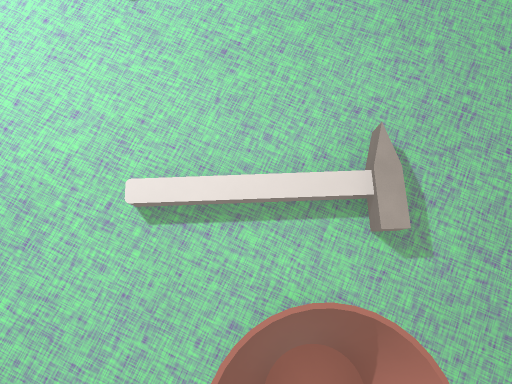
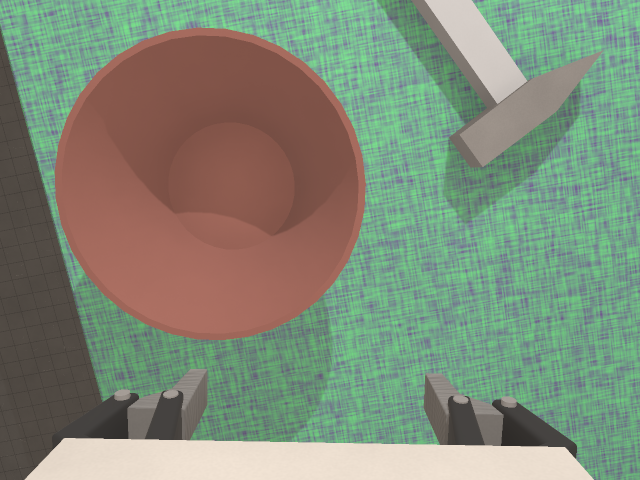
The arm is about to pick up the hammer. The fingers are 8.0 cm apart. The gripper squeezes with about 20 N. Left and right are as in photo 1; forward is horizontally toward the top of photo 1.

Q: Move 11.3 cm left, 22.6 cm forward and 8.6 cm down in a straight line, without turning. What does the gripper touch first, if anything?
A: Nothing
